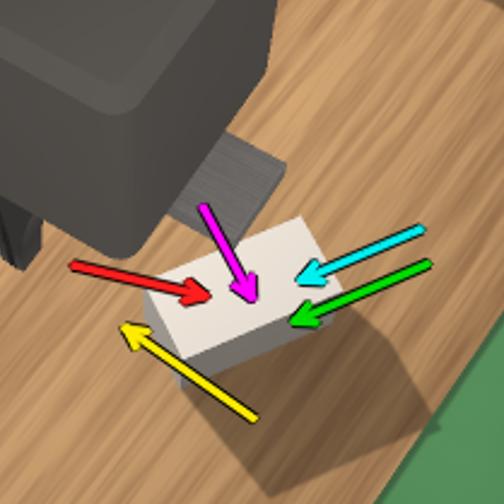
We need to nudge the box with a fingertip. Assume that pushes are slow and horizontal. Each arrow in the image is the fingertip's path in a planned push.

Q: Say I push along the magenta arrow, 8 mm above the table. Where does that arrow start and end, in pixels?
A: From (203, 207) to (252, 297)

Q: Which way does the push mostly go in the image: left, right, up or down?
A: down

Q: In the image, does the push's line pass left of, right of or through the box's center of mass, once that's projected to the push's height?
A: Right of it

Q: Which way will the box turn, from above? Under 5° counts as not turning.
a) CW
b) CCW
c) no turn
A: a
